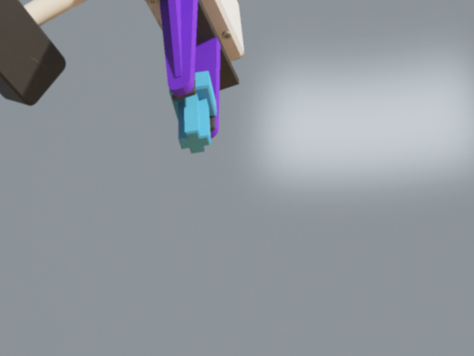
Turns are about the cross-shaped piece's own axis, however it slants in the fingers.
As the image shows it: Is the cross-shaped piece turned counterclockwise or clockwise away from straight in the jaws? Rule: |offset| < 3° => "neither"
Clockwise
